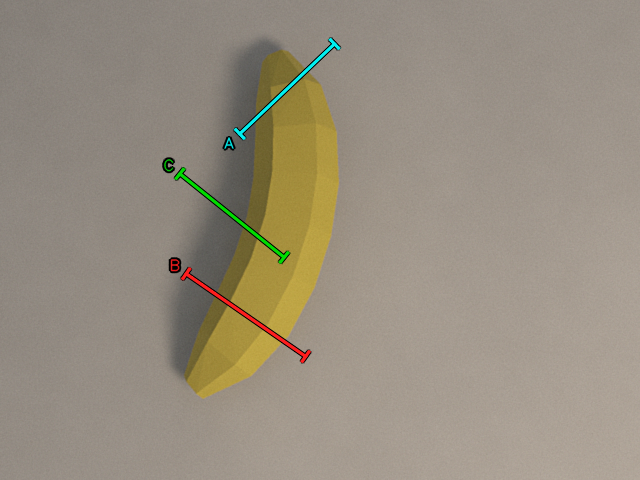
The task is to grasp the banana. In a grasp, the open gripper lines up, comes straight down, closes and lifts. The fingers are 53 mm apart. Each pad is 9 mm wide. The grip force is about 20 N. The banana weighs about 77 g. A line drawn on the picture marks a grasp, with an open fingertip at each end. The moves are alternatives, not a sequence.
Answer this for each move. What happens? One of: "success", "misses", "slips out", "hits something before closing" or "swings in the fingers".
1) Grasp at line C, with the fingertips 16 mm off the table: hits something before closing
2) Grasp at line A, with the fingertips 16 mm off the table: slips out
